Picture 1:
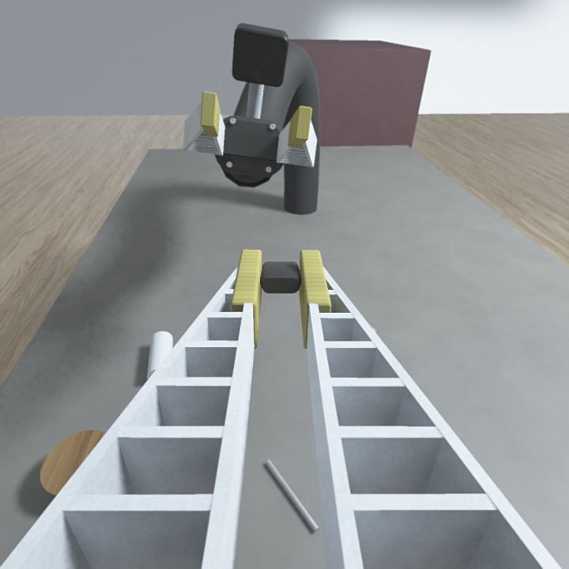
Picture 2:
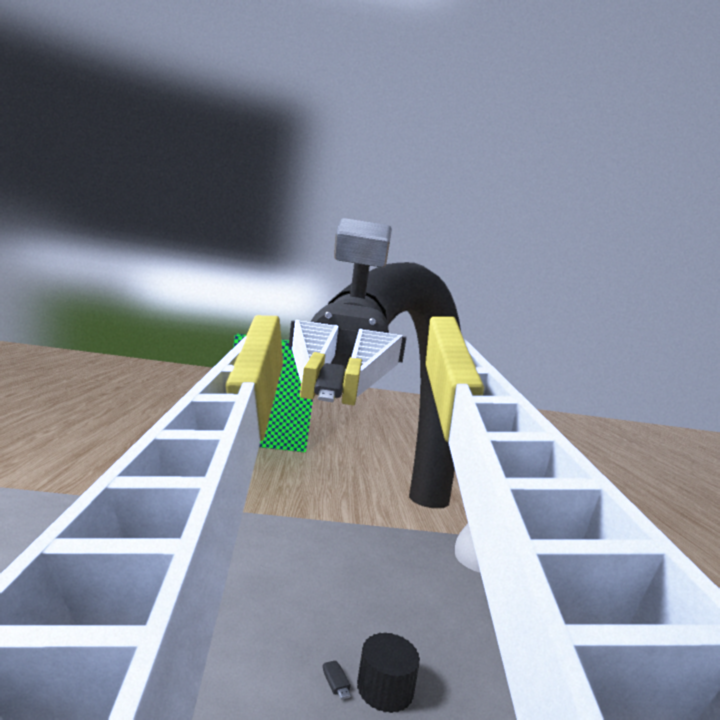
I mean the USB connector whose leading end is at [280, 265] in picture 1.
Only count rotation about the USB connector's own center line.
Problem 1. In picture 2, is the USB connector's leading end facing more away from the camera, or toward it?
Toward
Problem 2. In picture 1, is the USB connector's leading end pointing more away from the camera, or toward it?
Away
